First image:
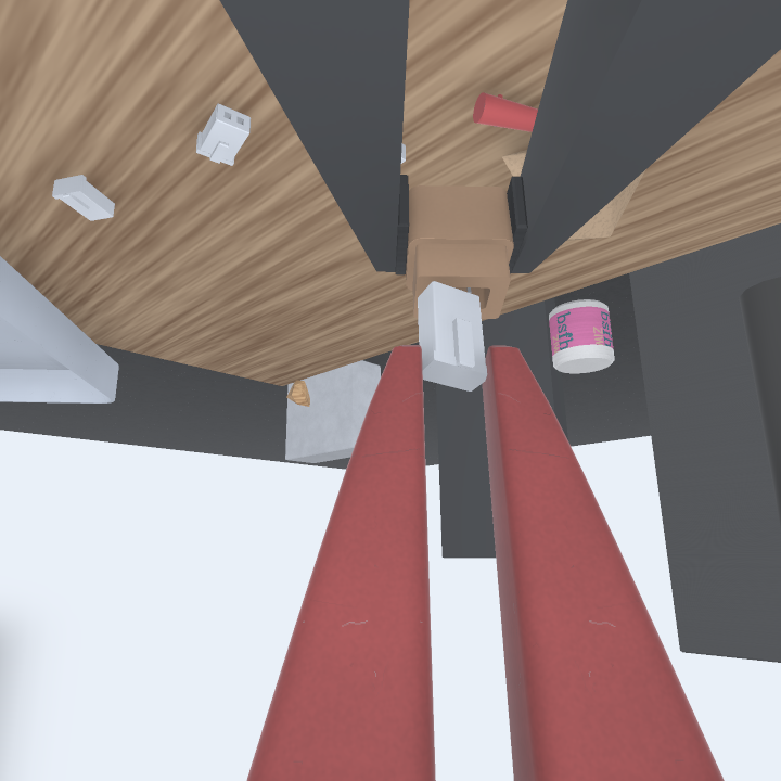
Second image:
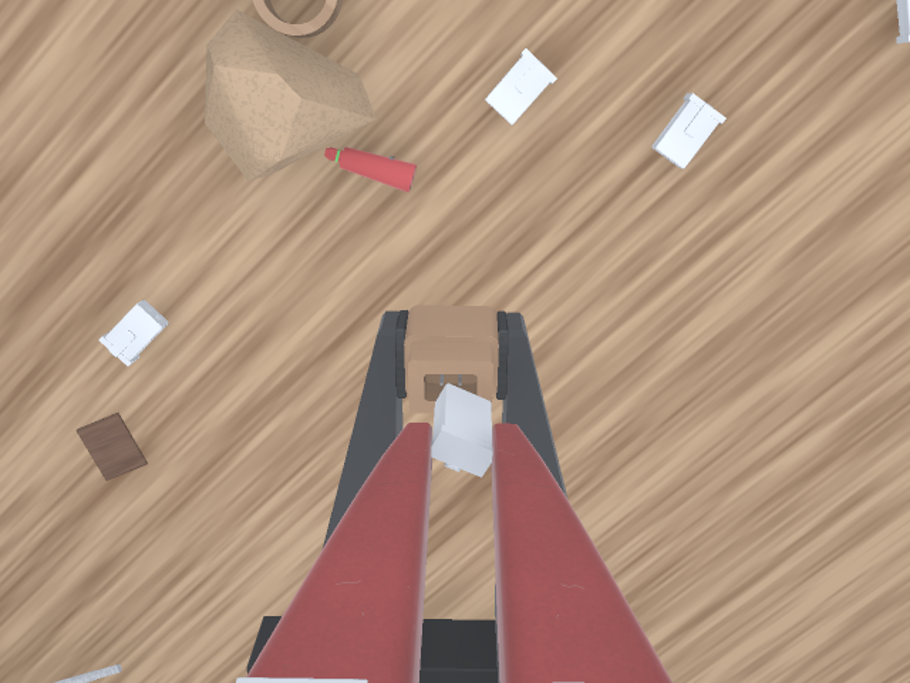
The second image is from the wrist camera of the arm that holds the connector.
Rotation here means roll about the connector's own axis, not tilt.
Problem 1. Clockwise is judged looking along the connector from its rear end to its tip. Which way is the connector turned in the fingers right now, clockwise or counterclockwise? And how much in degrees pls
26 deg clockwise
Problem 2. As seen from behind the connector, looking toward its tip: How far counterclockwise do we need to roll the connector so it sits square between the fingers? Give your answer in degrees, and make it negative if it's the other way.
26
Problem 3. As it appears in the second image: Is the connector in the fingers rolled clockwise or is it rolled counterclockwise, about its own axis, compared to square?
clockwise
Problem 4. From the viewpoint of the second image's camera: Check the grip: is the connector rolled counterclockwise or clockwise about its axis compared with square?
clockwise
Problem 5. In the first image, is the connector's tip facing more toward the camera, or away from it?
away
